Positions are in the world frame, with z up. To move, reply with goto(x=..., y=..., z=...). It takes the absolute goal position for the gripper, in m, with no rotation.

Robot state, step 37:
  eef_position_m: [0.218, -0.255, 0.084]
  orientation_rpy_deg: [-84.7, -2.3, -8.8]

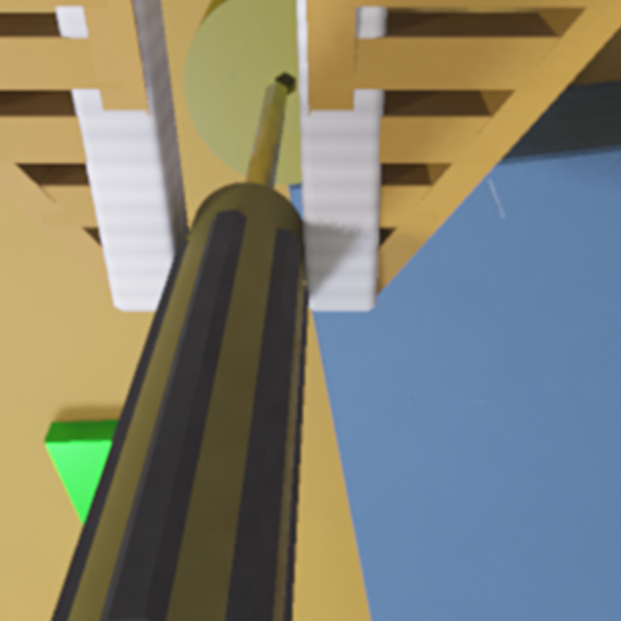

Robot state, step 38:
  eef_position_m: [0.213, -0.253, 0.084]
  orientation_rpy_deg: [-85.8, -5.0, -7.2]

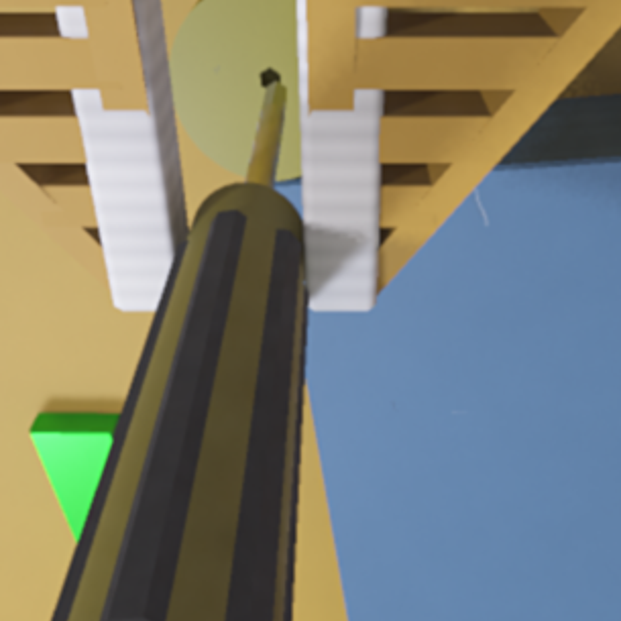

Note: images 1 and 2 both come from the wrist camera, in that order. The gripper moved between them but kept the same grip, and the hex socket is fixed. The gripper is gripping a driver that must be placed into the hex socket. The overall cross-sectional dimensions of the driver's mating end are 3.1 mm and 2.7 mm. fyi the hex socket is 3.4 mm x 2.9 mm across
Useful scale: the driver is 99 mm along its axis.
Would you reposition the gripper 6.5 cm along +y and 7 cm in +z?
goto(x=0.213, y=-0.188, z=0.154)
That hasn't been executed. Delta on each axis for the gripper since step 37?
[-0.005, 0.002, 0.000]
